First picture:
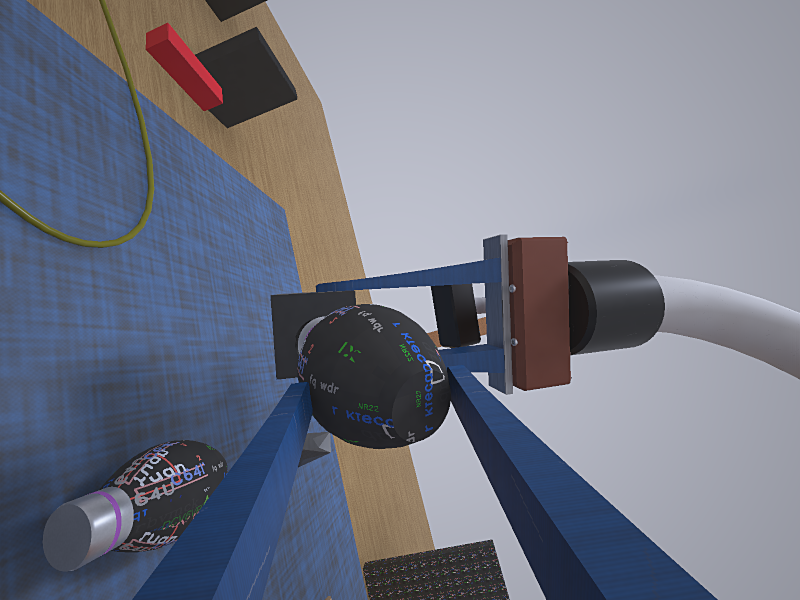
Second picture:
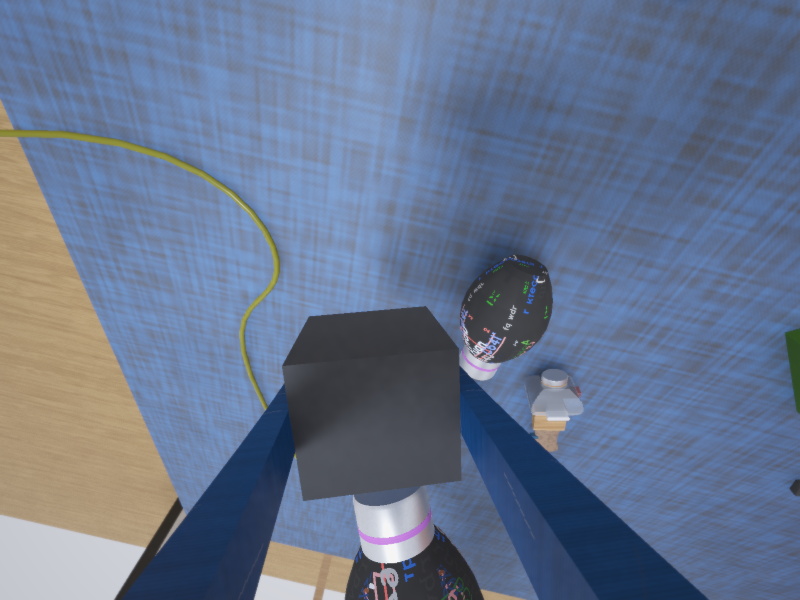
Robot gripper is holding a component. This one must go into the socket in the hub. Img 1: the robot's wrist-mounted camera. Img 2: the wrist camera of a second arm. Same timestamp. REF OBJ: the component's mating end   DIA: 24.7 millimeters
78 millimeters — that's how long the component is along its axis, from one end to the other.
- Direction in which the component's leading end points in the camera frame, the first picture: [-0.53, -0.13, 0.84]
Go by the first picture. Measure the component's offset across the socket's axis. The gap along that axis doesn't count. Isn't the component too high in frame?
Yes
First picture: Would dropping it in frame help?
Yes
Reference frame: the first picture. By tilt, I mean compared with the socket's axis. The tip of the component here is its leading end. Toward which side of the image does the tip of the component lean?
Left
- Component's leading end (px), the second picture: x=388, y=485
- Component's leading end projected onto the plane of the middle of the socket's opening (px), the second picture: x=385, y=445
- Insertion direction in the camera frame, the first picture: [-0.23, -0.04, 0.97]
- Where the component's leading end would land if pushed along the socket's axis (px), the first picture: x=322, y=336
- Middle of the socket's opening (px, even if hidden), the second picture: x=392, y=441
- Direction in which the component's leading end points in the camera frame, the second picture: [-0.20, -0.98, 0.07]
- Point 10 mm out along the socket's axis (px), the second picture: x=394, y=467
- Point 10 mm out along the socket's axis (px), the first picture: x=320, y=345
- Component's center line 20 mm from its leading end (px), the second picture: x=400, y=547
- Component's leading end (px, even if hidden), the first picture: x=322, y=341
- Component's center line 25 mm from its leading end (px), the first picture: x=344, y=355
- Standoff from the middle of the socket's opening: 16 mm
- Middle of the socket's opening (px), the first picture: x=319, y=342
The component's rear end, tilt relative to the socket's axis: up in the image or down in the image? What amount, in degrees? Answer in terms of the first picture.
5° down
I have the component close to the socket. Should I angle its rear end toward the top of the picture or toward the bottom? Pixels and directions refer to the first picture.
Top
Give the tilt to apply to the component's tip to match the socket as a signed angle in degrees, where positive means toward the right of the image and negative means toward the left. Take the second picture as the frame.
+7°
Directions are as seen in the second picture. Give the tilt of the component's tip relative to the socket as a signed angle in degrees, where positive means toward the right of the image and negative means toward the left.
-7°
